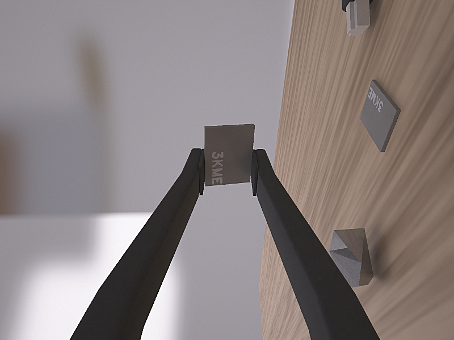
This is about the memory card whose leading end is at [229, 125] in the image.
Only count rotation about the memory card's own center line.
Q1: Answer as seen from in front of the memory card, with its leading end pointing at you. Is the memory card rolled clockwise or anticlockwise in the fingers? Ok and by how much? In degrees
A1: 14 degrees anticlockwise
